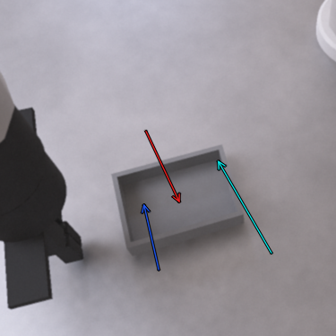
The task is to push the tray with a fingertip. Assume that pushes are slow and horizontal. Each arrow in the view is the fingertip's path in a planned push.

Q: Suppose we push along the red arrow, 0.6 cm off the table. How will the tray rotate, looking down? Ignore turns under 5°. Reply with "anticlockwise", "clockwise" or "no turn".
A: no turn
